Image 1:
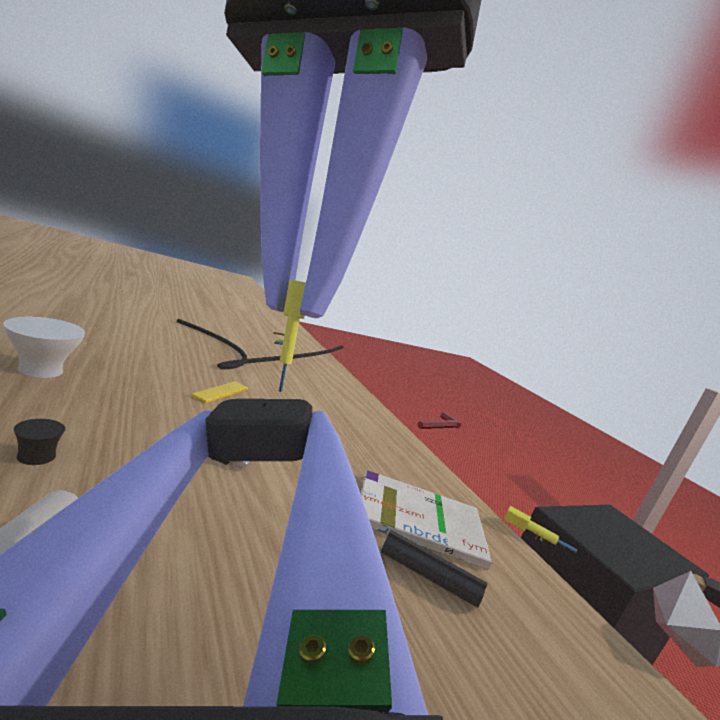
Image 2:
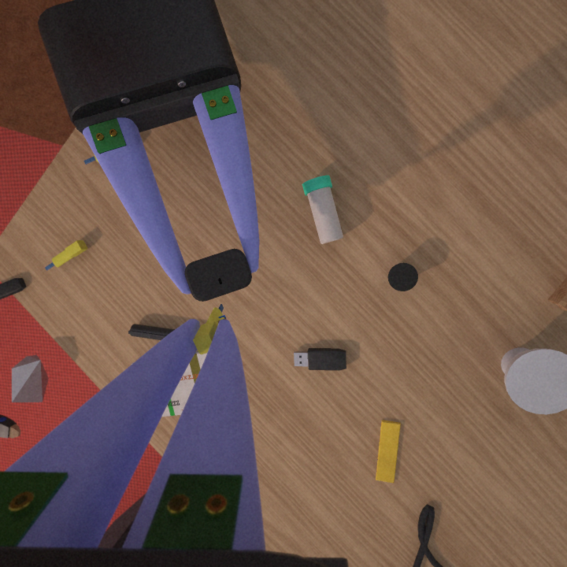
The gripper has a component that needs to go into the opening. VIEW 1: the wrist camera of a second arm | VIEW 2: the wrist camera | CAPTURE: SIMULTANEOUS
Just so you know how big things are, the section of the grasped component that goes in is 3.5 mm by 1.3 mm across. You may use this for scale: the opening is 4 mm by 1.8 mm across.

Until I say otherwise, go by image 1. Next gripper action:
Tilt the component's tail end 13 deg left and 11 deg toward the camera, pivoting on its leading end. Shift the component 7.0 mm left and 13.8 mm toward the camera. Then slide it straight in.
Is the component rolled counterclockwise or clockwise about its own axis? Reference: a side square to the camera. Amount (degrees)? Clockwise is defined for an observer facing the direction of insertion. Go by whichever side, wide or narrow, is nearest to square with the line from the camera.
Unclear from this view: somewhere between 33 deg clockwise and 23 deg counterclockwise. I'd look again from closer, or from another side.
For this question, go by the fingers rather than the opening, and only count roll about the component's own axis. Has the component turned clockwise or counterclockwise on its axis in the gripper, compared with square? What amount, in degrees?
Hard to tell from this view: probably between 2 deg counterclockwise and 43 deg counterclockwise. A closer look or another angle would help.
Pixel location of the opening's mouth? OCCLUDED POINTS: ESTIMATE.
(263, 404)
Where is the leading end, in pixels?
(280, 391)
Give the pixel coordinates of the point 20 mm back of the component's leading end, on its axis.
(288, 345)
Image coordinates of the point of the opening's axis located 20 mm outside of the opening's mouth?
(260, 356)
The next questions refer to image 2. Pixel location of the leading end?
(222, 306)
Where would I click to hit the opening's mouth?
(220, 281)
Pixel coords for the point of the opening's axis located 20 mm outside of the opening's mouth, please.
(216, 283)
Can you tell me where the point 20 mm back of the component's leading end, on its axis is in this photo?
(215, 320)
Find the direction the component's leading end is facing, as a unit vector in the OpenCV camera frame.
[0.01, -0.32, 0.95]
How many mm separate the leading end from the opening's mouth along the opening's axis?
0.6 mm
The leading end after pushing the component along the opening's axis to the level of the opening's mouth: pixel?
(222, 306)
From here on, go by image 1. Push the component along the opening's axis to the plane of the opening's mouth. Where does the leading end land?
(280, 392)
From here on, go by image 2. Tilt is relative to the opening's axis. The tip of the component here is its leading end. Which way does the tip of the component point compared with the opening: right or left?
Right
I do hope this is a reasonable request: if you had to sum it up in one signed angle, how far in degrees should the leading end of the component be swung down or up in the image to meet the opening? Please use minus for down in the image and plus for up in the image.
-16°
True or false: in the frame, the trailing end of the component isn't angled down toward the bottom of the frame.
False
